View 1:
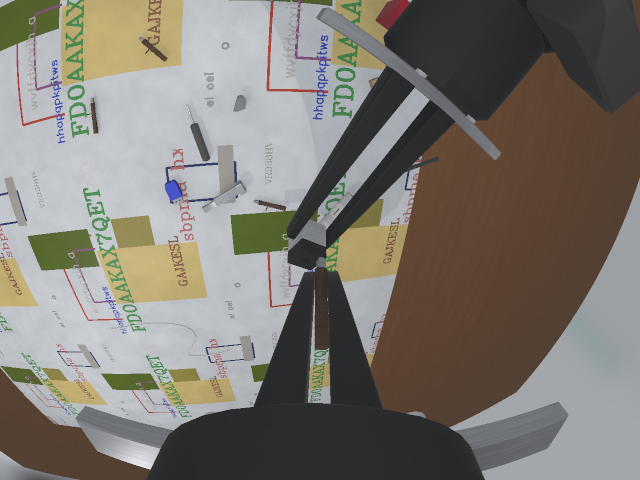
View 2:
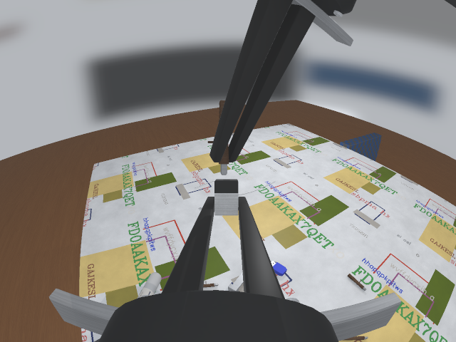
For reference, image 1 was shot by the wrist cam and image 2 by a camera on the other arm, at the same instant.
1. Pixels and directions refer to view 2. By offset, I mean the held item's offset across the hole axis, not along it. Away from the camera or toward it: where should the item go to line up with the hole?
Away from it
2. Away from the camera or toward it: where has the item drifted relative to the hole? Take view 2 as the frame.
Toward it
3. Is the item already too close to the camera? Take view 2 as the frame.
Yes
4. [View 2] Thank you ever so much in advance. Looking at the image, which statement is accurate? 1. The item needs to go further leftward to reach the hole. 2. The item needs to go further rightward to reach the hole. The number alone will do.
2
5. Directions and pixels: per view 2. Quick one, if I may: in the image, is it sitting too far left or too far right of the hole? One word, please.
left
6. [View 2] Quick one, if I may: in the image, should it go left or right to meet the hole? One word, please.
right
